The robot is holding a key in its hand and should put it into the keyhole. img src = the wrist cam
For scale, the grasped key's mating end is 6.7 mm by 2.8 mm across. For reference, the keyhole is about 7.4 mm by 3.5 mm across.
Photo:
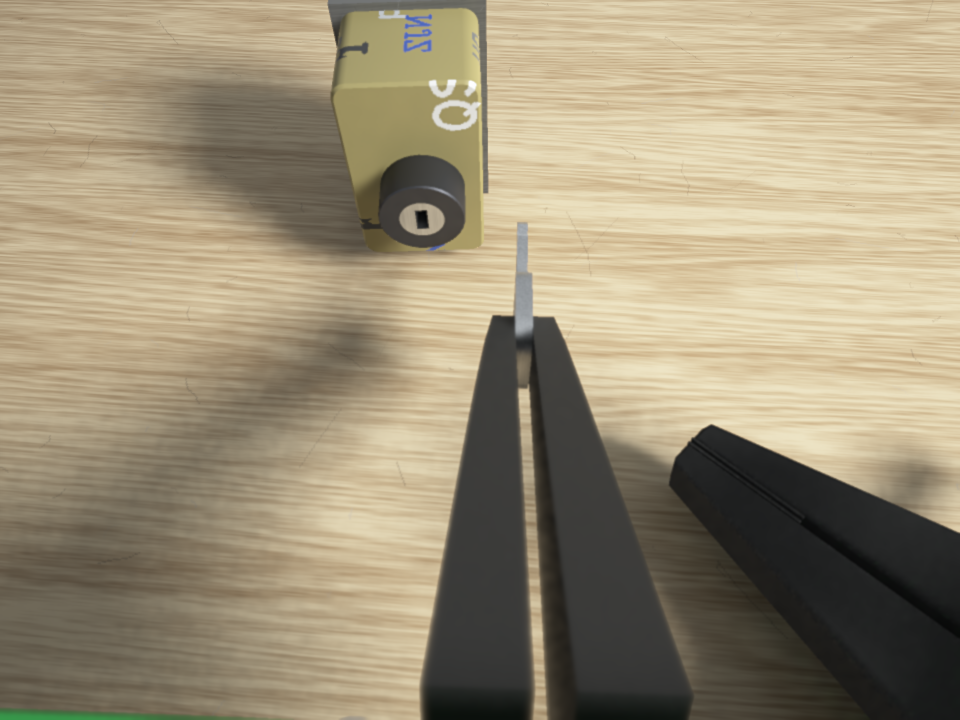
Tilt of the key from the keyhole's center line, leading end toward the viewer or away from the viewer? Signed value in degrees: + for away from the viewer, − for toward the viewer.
6

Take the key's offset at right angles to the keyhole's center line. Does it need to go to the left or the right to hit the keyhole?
left

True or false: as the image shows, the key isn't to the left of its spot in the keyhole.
True
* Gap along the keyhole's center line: 7.3 mm
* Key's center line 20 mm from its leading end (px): (521, 277)
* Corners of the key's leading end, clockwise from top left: (517, 221), (527, 222), (527, 227), (516, 227)
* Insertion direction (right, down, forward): [-0.03, -0.85, 0.53]

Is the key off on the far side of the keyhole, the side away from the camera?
No
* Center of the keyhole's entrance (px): (422, 219)
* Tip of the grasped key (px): (522, 224)

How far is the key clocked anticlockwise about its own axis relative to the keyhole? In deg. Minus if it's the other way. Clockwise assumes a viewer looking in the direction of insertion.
-1
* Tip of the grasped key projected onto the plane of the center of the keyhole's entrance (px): (520, 205)
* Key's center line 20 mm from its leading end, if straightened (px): (526, 282)

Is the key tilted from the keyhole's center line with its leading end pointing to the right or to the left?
Right

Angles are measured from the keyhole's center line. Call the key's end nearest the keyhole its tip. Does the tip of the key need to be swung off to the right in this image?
No.
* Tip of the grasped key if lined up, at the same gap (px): (421, 238)
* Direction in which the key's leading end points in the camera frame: [0.04, -0.79, 0.61]
